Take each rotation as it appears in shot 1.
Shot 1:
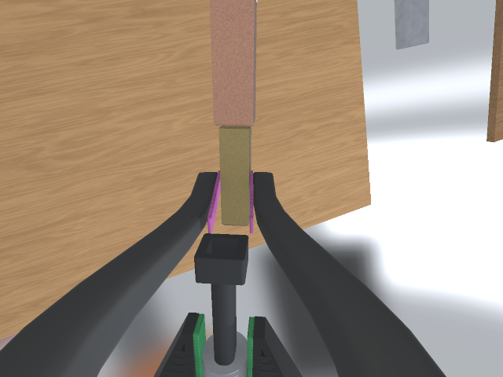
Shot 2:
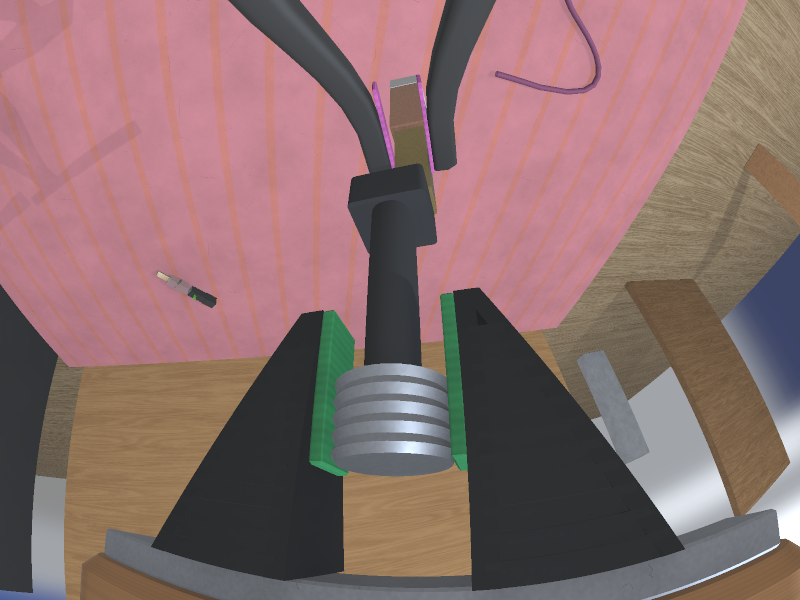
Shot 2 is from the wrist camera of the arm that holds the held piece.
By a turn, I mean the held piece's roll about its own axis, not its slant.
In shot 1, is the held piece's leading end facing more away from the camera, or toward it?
Toward
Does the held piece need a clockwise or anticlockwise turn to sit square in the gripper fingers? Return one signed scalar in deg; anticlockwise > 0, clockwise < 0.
0
